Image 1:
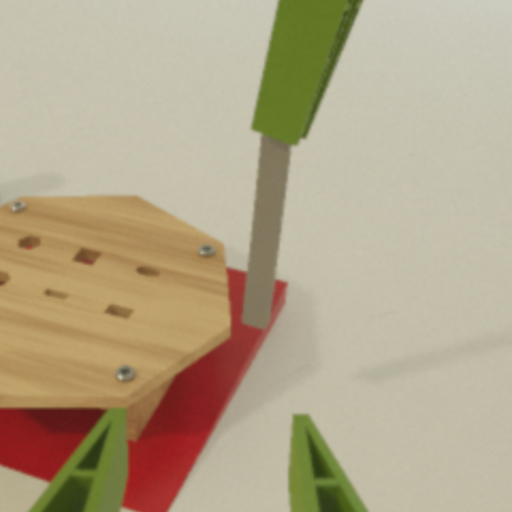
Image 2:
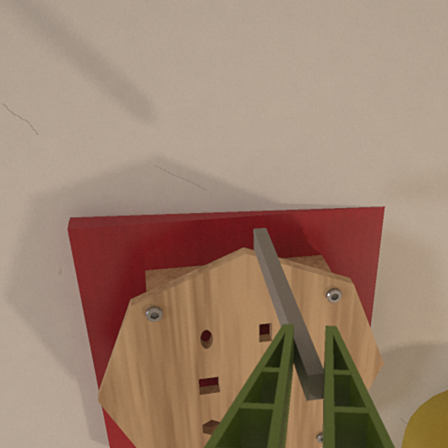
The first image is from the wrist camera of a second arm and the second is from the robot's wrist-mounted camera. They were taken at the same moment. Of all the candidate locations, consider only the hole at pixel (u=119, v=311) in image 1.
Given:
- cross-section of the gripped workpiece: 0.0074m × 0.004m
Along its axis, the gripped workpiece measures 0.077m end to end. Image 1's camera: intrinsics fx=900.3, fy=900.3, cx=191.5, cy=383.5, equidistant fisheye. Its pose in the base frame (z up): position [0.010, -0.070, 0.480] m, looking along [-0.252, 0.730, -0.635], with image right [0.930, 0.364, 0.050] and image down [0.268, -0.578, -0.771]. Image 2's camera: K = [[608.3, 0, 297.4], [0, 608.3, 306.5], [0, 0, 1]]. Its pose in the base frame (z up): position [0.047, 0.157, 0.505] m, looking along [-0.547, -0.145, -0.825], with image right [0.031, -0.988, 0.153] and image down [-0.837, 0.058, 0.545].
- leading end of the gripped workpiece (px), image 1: (255, 323)
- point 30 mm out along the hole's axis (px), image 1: (115, 230)
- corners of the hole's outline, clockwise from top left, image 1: (110, 303), (134, 309), (127, 319), (103, 312)
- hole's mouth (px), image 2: (265, 332)
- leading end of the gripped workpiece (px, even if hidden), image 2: (259, 238)
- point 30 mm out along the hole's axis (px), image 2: (282, 384)
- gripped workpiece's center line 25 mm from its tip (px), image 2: (273, 275)
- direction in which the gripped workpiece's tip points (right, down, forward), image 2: [-0.21, -0.52, 0.82]
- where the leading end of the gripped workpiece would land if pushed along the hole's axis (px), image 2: (256, 229)
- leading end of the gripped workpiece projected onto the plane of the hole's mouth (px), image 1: (254, 340)
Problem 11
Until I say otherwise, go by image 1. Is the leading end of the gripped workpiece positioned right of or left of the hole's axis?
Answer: right
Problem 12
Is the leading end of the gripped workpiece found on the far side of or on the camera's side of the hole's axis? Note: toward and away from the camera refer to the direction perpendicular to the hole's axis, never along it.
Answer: camera's side
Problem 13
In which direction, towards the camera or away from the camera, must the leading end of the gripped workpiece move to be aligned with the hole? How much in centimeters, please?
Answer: 1.23 cm away
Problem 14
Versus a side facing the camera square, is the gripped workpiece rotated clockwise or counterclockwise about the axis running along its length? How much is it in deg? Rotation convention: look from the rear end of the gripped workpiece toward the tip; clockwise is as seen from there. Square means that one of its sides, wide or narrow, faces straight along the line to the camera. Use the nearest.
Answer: Hard to tell from this view: probably between 27° clockwise and 6° counterclockwise. I'd look again from closer, or from another side.
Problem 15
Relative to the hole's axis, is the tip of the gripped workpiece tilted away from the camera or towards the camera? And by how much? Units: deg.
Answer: 1° towards
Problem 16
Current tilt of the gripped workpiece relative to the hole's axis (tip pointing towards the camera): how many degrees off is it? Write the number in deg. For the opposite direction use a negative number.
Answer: +1
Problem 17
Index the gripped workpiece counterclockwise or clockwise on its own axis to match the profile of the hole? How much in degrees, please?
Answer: 0°
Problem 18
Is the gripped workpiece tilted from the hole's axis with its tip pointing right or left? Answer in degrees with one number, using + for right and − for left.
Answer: -2
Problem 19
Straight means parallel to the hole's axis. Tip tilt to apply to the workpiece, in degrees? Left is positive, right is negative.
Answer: -2°
